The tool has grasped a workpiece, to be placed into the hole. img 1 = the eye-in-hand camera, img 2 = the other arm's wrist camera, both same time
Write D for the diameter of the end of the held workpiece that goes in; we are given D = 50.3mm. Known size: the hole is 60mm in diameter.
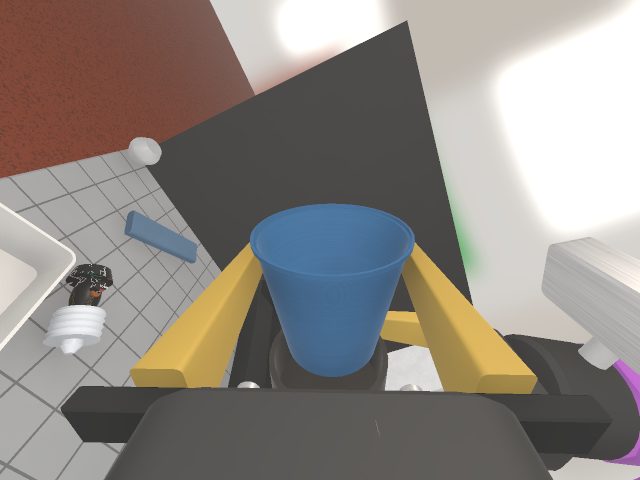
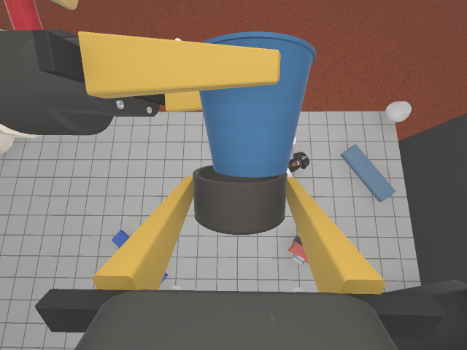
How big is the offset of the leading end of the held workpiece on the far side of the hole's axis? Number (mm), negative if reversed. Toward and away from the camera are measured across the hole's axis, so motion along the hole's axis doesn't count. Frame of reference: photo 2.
-2
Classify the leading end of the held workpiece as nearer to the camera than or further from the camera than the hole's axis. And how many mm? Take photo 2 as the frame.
Nearer, 2 mm
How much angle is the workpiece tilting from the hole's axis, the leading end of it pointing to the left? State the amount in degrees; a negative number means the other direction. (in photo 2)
0.0
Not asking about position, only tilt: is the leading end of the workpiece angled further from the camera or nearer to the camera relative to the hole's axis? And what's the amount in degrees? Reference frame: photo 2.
0.0 degrees
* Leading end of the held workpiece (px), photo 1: (331, 337)
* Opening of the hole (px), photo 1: (328, 350)
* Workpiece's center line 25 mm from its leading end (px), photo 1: (331, 303)
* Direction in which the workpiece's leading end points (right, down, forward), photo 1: [0.01, 0.90, 0.43]
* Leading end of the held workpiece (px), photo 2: (250, 168)
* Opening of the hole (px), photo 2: (239, 171)
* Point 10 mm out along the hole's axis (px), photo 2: (240, 157)
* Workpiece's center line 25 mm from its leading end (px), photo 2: (250, 132)
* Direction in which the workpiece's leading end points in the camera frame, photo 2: [0.00, 0.98, 0.20]
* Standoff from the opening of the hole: 2 mm
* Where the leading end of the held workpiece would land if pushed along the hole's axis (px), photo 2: (250, 171)
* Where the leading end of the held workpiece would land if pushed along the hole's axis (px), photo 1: (331, 339)
